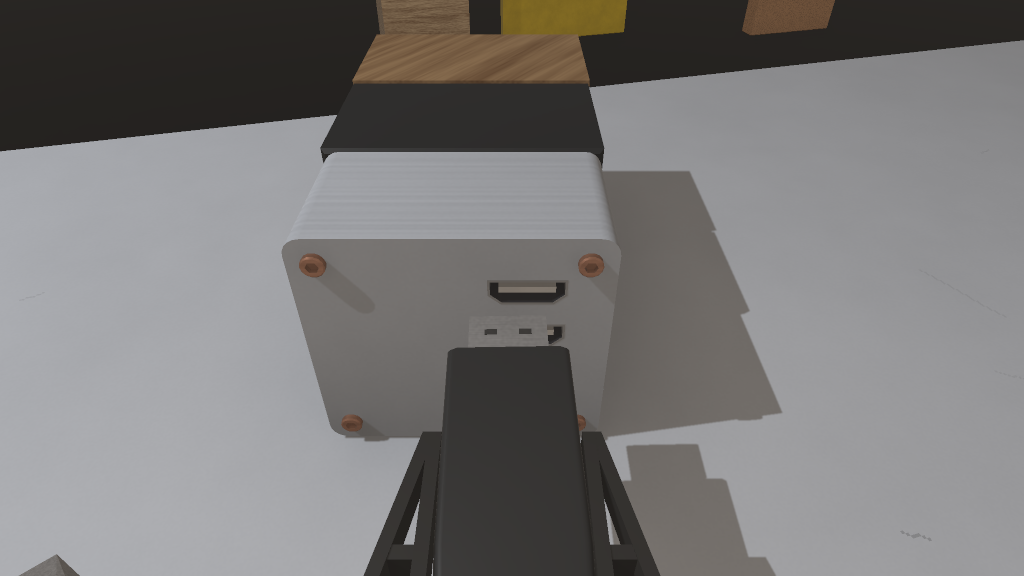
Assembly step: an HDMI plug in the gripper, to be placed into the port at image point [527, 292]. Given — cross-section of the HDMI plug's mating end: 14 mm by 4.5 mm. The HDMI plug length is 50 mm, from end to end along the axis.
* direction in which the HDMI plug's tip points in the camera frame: [-0.02, -0.66, 0.75]
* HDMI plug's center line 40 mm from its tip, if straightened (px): x=506, y=521
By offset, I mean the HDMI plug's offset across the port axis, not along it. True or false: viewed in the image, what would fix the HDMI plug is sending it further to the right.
True
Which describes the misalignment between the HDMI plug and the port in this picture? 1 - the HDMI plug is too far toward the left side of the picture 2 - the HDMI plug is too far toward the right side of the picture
1
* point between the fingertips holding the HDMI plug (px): x=511, y=440
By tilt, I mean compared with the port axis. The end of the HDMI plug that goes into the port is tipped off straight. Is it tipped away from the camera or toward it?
toward
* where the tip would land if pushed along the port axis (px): x=507, y=297
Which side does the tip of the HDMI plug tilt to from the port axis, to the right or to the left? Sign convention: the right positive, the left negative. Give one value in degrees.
-1
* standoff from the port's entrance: 7.5 mm
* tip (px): x=507, y=323
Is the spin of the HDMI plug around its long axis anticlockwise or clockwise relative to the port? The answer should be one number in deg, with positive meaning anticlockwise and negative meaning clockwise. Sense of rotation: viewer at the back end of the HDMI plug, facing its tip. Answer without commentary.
0
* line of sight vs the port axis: 39°
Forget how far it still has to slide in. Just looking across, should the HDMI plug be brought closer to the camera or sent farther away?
closer
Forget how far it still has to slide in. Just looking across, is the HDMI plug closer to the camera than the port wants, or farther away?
farther away
